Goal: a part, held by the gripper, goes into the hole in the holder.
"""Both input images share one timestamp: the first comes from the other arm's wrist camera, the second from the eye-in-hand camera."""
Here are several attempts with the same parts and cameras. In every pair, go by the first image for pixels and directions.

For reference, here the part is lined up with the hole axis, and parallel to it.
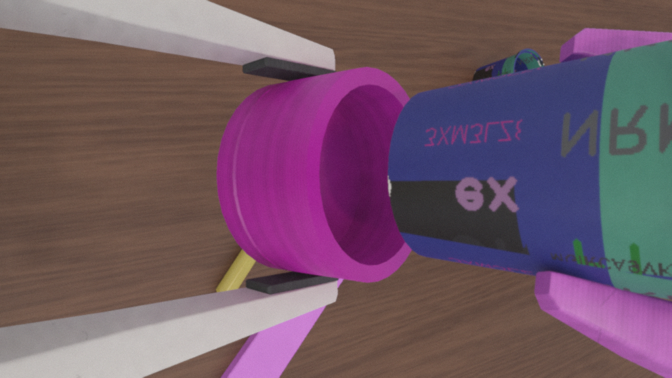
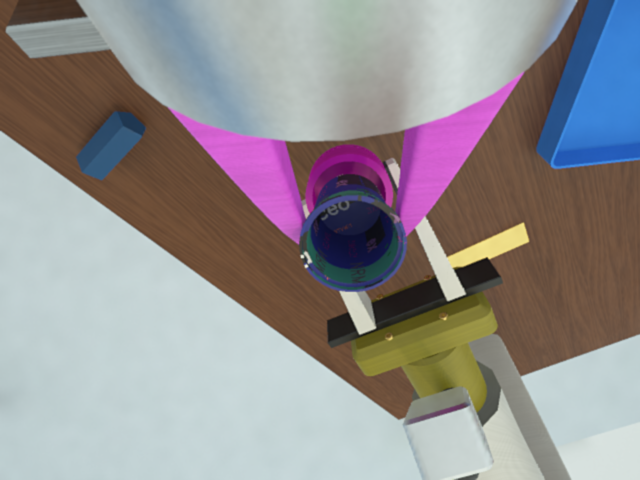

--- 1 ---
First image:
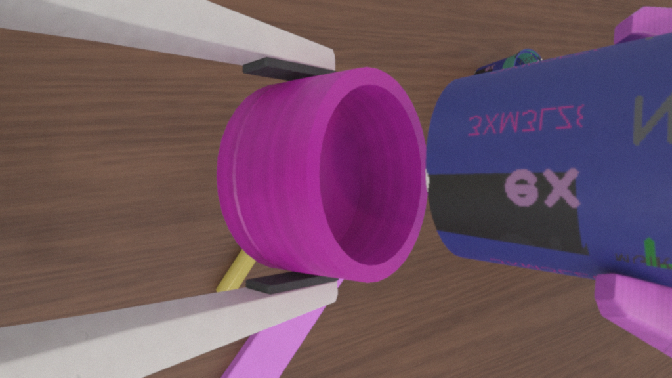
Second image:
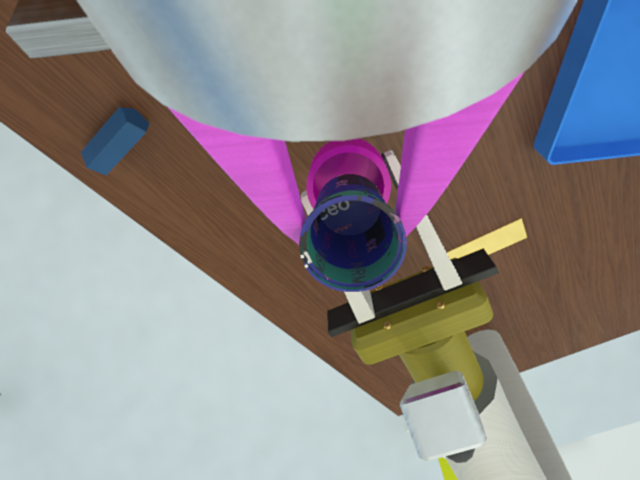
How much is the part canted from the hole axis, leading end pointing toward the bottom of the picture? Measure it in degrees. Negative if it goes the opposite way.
0.0
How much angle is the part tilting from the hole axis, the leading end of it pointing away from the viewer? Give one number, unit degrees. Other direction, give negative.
0.0
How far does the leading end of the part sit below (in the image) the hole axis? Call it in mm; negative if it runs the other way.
-0.9
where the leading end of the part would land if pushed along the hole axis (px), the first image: (371, 170)
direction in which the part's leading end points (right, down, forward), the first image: [-0.78, 0.00, 0.63]
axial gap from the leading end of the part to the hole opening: 19.4 mm
